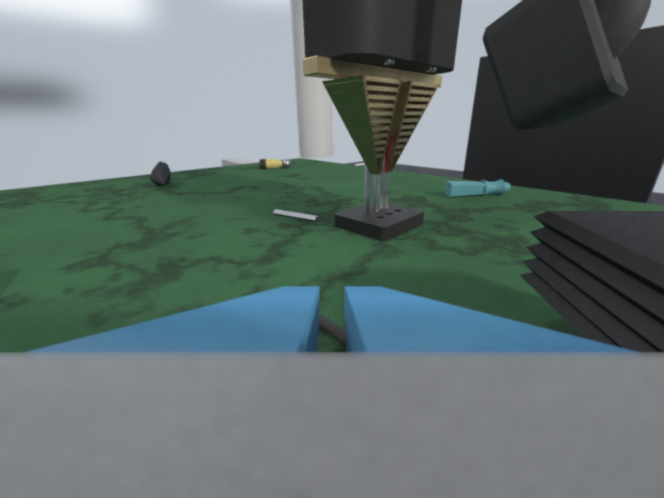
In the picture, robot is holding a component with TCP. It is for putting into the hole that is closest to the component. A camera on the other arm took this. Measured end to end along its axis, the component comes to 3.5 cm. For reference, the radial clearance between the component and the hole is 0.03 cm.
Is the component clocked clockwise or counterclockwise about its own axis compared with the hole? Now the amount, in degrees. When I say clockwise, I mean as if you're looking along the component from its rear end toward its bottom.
Can't tell exactly from this view: probably between 13 degrees clockwise and 49 degrees counterclockwise. A closer look or another angle would help.
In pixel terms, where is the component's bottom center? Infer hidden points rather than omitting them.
(380, 208)
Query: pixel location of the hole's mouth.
(379, 216)
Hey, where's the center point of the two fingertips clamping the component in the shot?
(381, 172)
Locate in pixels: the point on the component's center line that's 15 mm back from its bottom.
(380, 181)
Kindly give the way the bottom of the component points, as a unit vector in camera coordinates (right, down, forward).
[0.03, 0.92, 0.38]
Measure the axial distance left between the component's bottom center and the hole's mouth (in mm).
5.0 mm
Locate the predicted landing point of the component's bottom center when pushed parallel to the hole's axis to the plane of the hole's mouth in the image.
(379, 217)
